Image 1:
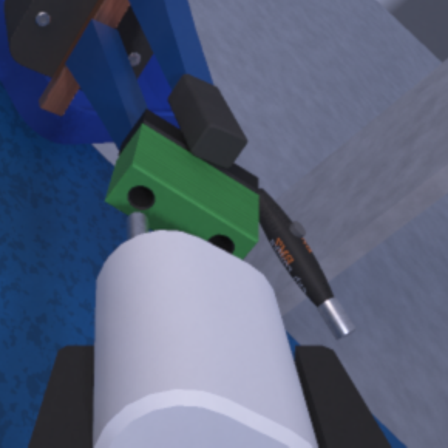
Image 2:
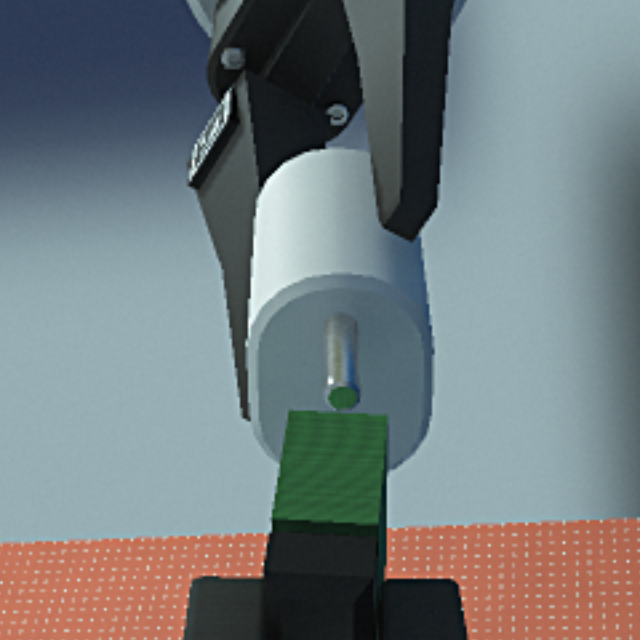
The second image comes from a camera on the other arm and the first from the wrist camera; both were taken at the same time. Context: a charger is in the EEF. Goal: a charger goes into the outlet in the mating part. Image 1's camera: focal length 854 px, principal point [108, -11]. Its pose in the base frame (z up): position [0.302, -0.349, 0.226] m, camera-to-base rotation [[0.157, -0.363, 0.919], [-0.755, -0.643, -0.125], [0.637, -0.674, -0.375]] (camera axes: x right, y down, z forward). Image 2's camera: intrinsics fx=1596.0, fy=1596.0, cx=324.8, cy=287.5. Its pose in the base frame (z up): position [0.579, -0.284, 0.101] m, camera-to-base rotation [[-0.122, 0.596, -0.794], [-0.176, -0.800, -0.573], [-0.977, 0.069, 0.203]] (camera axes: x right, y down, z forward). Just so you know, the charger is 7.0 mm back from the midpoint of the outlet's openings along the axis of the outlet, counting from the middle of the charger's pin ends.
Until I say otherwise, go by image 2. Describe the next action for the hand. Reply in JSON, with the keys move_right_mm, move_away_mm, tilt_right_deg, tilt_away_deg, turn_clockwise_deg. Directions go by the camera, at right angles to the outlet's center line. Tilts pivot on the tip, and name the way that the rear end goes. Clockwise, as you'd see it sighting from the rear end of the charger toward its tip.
{"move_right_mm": 0.2, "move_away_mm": 0.0, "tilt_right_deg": 5, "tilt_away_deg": -8, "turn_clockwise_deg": 0}

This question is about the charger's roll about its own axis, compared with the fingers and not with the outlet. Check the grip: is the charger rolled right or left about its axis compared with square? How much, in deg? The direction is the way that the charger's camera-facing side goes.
Left, 31°
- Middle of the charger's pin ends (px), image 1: [178, 242]
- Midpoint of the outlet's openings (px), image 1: [181, 222]
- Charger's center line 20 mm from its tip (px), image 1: [187, 311]
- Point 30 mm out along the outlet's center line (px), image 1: [166, 325]
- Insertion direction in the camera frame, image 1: [0.16, -0.33, 0.93]
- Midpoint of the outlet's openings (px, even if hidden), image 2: [339, 505]
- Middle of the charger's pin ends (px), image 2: [342, 463]
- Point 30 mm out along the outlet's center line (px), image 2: [359, 341]
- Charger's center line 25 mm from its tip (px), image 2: [339, 349]
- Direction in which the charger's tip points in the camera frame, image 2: [0.01, 0.51, -0.86]
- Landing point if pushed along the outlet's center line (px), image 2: [337, 505]
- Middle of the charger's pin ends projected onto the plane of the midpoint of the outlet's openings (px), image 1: [181, 221]

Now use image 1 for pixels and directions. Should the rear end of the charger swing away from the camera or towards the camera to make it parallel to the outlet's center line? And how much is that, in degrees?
Away, 2°

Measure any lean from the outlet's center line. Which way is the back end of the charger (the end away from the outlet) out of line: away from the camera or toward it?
Toward it
